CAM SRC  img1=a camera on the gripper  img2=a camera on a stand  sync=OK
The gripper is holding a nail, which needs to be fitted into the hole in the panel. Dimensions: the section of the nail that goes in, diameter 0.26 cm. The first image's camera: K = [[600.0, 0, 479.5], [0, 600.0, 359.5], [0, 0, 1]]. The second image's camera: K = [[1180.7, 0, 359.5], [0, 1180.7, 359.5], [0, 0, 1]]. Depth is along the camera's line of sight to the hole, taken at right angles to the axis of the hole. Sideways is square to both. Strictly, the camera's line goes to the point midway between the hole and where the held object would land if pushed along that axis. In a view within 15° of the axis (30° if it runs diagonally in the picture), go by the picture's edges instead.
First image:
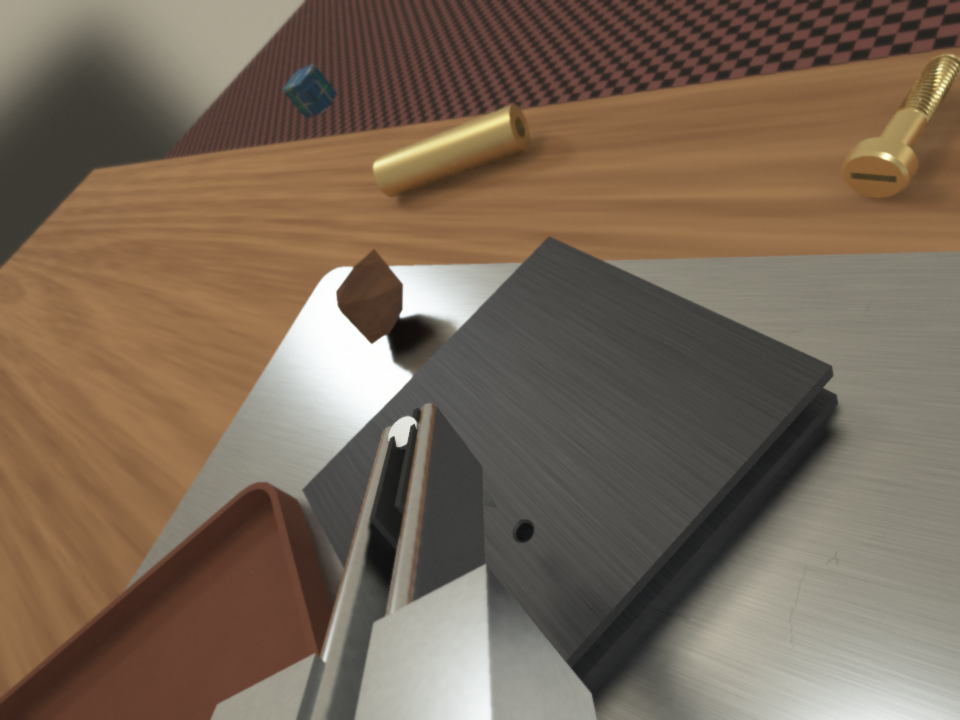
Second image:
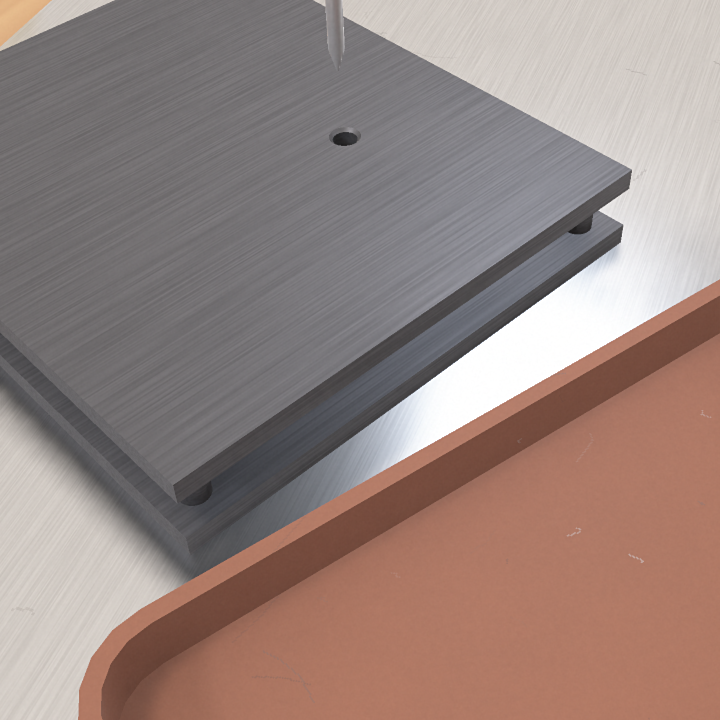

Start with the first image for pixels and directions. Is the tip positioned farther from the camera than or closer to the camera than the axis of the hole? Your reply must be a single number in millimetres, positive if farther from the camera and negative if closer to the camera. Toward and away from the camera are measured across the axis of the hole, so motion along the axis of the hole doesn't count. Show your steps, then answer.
The first image: tip at [495, 506], hole at [523, 531]
The second image: tip at [337, 70], hole at [344, 136]
Let g be the gap along the axis, d the offset away from the first image's camera, and s the offset downward in the first image
s ≈ -0.3 mm
In the first image it looks 7.4 mm out along the axis: 0.55 g + 0.84 d = 7.4
In the second image it looks 10.4 mm out along the axis: 0.82 g - 0.43 d - 0.39 s = 10.4
Solving: g = 12.8 mm, d = 0.4 mm
Final answer: 0.4
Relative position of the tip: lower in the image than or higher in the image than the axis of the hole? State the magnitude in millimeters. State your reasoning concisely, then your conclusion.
Tip at [495, 506], hole at [523, 531]
Gap along the axis ≈ 12.8 mm
Pushed straight in, it lands at [522, 528]
Its miss has a component of 1.5 px up in the image
Scale that way ≈ 4.6 px/mm
Offset = 1.5 / 4.6 = 0.3 mm
Final answer: 0.3 mm higher
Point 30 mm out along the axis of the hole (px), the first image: [452, 474]
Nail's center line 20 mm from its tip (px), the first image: [444, 465]
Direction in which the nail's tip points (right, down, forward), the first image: [0.49, 0.55, 0.68]
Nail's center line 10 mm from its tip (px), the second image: [334, 13]
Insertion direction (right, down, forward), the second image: [0.04, 0.70, 0.72]
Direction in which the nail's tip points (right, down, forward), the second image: [0.04, 0.70, 0.72]
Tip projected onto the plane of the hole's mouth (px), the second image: [341, 136]
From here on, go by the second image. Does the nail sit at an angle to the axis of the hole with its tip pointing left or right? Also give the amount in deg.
0°
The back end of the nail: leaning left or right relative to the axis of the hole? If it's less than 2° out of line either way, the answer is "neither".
neither
